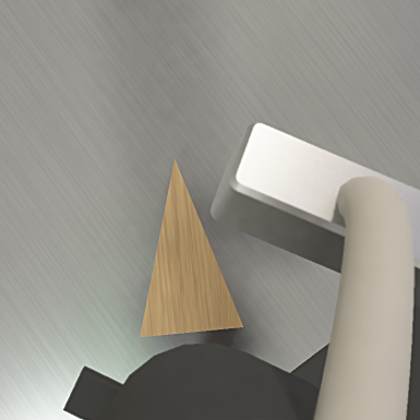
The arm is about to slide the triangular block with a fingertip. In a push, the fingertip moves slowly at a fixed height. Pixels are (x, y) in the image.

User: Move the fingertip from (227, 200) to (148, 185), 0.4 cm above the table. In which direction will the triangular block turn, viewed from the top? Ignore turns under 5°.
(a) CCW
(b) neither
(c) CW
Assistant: a
